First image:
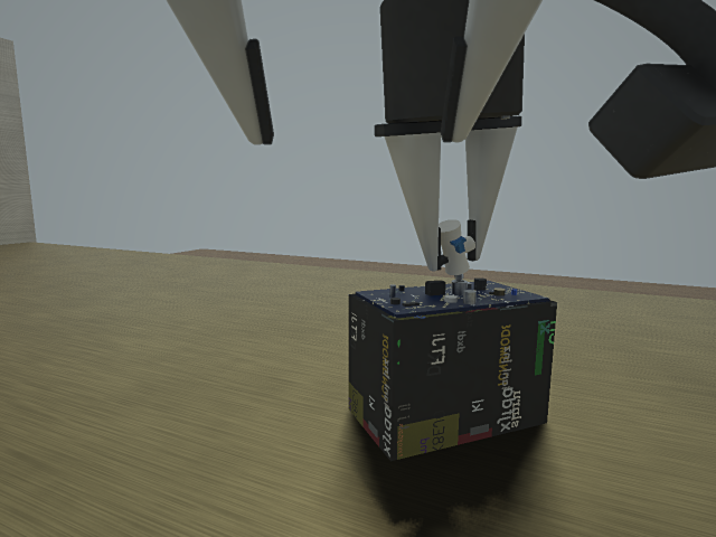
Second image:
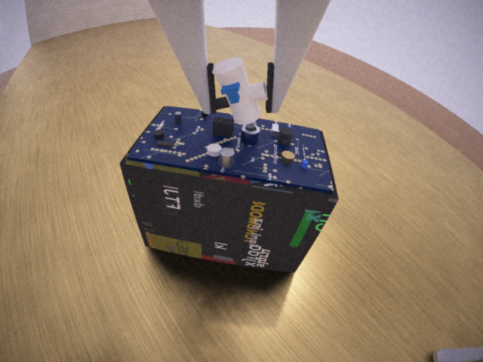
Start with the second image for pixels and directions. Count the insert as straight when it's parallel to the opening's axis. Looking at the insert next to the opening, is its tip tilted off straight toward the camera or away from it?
Its tip is tilted off away from the camera.

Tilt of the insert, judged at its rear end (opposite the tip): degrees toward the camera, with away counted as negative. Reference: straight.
11°

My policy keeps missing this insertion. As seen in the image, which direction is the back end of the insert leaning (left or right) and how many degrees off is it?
Left, 24 degrees
